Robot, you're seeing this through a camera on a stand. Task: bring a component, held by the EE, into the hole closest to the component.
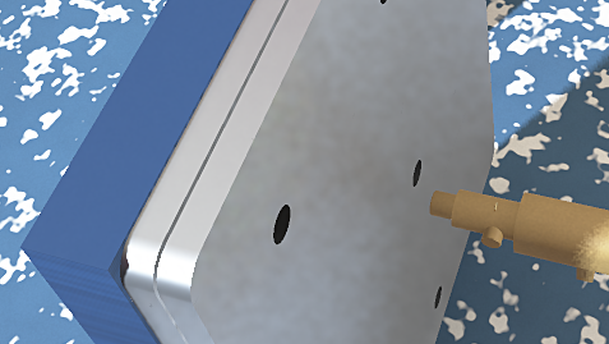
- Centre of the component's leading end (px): (433, 202)
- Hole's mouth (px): (417, 173)
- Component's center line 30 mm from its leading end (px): (557, 231)
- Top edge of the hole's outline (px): (420, 159)
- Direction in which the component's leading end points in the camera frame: [-0.95, -0.18, 0.24]
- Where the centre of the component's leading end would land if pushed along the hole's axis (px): (404, 195)
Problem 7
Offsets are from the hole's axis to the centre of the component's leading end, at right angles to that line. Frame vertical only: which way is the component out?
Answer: Toward the bottom
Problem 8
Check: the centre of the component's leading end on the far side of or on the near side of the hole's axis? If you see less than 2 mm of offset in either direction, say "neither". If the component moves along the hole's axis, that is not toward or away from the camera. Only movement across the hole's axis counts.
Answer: Near side
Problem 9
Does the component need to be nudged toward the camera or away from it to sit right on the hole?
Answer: Away from it
